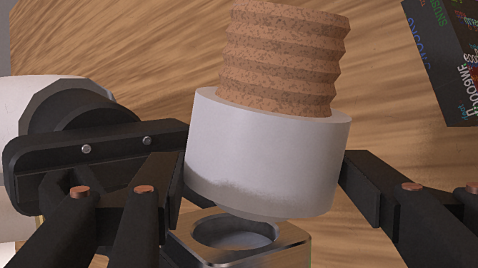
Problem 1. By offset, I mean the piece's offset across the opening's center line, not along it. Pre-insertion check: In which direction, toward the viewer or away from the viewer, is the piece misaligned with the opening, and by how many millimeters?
Toward the viewer, 1.9 mm

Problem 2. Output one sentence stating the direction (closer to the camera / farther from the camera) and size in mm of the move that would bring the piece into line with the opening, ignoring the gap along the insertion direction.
Move it 1.9 mm farther from the camera.

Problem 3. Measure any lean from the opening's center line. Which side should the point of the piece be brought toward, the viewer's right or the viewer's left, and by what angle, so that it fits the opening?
The viewer's right, 10°

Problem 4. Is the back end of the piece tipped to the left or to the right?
right

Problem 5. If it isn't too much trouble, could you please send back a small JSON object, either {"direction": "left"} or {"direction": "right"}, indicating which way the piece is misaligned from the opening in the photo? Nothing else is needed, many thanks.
{"direction": "right"}
